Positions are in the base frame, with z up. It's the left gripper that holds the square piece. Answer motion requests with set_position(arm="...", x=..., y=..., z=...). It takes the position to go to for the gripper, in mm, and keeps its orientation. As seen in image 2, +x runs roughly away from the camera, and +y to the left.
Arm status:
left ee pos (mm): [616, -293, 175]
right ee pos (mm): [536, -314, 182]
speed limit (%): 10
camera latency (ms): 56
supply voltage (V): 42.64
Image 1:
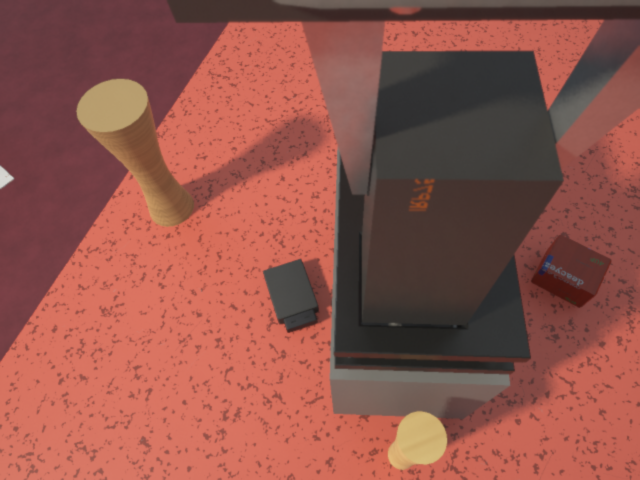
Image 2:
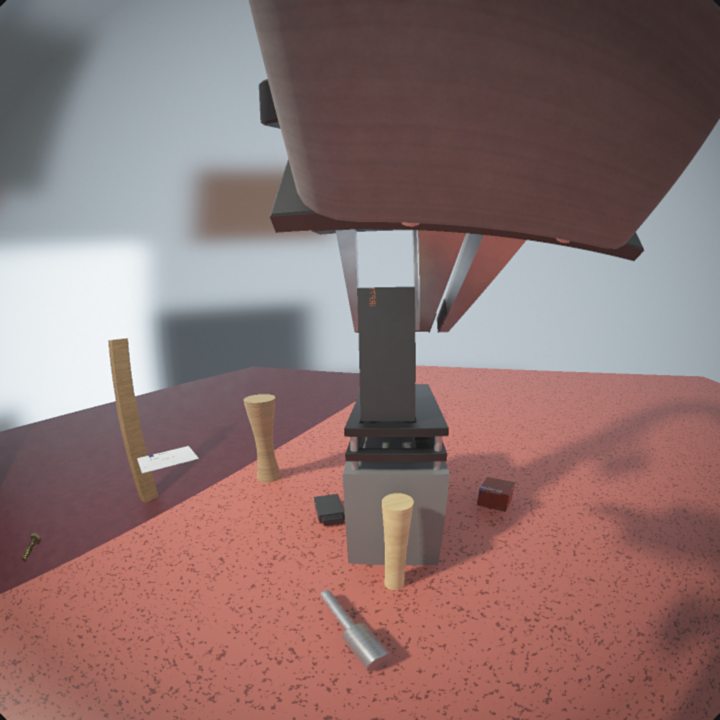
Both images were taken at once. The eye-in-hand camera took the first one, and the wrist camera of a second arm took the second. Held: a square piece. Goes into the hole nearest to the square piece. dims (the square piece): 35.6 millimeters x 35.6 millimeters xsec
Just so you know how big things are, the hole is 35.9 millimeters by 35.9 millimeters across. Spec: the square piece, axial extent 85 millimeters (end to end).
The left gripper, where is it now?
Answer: [616, -293, 175]
